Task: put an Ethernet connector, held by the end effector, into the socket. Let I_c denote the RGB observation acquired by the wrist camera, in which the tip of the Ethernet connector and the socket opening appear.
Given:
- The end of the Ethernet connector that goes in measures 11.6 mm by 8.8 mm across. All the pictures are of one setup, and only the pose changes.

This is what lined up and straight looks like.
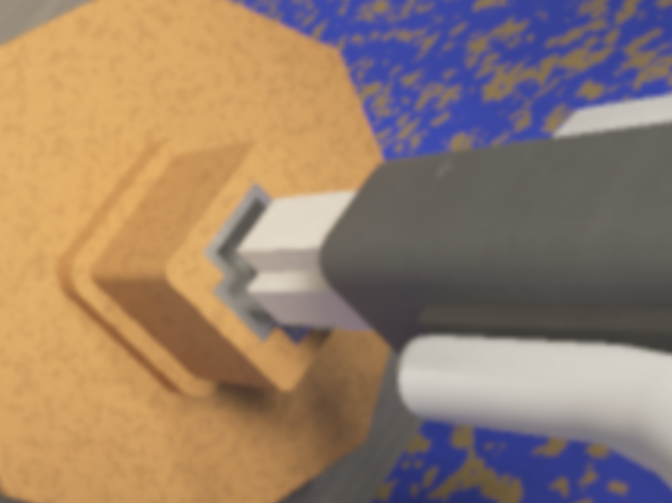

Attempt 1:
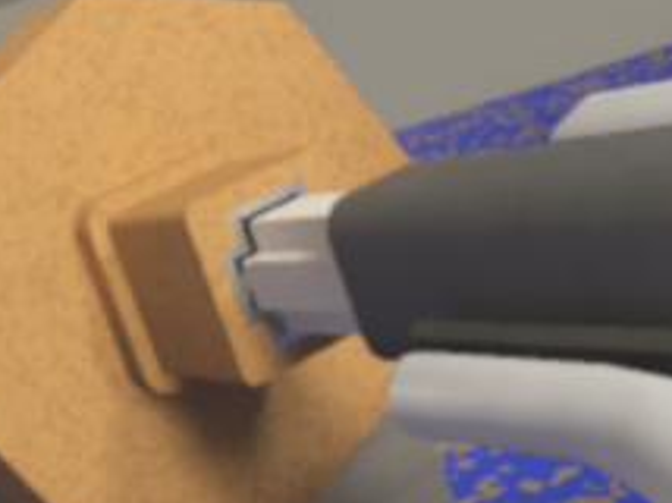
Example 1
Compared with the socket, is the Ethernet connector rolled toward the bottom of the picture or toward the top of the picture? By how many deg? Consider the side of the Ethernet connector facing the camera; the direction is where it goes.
0.0 deg
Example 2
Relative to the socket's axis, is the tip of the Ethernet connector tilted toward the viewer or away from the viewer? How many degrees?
away, 0.1 deg
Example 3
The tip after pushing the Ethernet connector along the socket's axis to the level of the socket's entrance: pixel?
[287, 264]

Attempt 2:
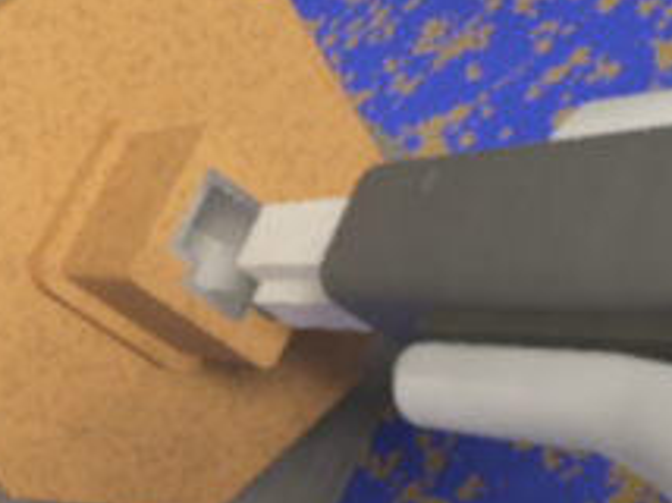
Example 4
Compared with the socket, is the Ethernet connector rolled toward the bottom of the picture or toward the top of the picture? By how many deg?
down, 2.0 deg
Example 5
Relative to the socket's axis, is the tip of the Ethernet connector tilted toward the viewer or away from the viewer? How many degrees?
toward, 0.8 deg
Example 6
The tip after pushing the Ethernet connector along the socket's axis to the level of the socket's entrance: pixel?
[274, 263]

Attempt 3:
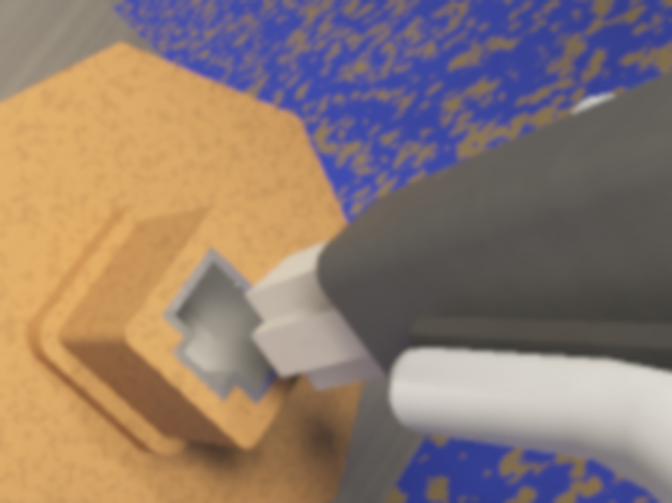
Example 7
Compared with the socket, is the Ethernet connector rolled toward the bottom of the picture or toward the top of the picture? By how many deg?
up, 14.4 deg
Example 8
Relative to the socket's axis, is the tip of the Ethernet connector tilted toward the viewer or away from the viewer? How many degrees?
away, 1.7 deg
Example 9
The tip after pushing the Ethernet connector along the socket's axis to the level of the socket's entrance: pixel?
[252, 324]

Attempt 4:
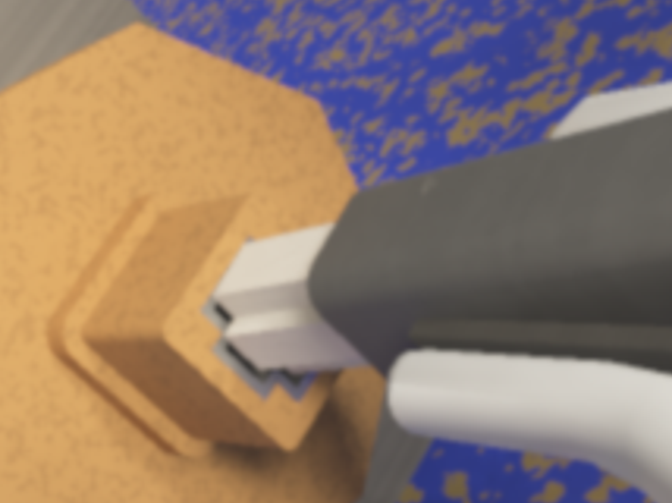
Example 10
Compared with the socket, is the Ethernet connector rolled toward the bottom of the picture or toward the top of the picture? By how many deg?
up, 0.9 deg
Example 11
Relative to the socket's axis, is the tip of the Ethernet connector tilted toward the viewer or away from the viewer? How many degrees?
toward, 3.2 deg
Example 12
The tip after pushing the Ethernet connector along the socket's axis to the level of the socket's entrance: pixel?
[263, 309]

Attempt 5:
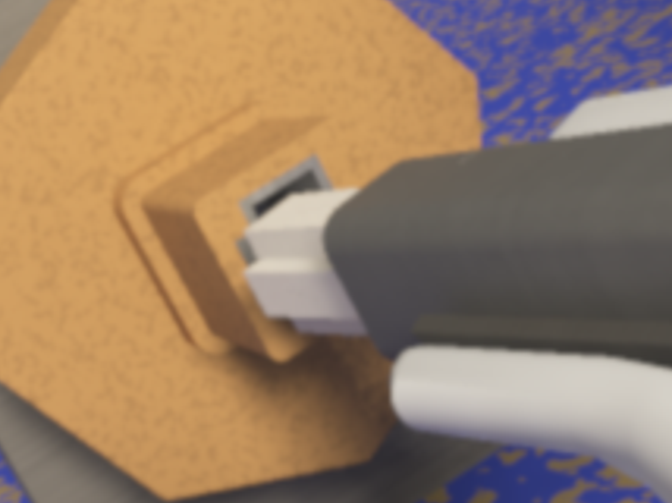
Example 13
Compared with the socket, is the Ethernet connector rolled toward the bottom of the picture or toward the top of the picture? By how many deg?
down, 0.6 deg
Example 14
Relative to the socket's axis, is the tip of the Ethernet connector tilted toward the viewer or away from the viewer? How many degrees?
toward, 9.0 deg
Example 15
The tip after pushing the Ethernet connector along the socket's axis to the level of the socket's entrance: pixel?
[277, 260]

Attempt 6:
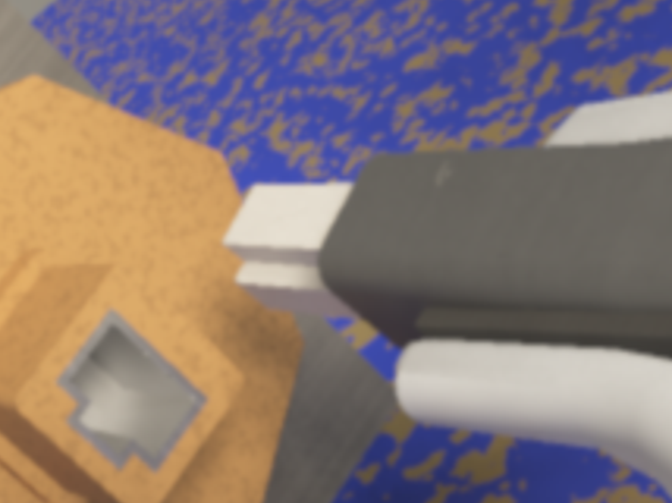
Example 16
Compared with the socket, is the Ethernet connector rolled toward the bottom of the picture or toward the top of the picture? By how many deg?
down, 7.9 deg
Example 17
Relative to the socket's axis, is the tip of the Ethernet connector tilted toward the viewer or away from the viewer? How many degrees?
toward, 5.1 deg
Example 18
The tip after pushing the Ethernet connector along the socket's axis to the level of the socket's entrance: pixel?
[239, 249]

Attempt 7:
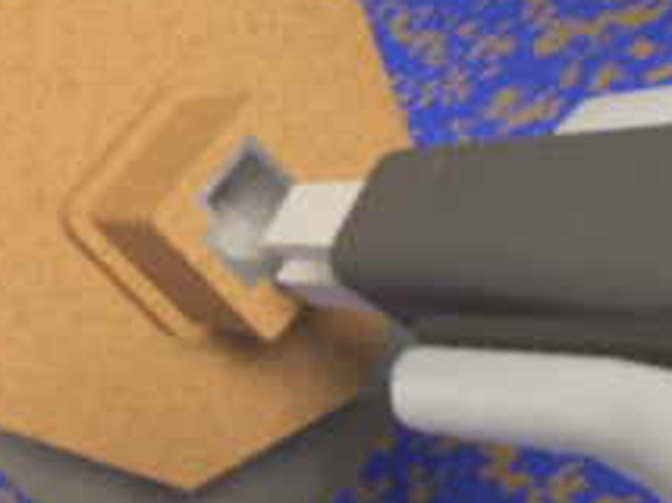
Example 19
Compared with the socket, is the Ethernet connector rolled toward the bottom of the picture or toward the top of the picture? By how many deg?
down, 11.5 deg
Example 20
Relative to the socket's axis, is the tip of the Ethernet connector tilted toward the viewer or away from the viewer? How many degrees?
away, 2.2 deg
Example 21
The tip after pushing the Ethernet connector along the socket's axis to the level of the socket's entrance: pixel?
[293, 242]
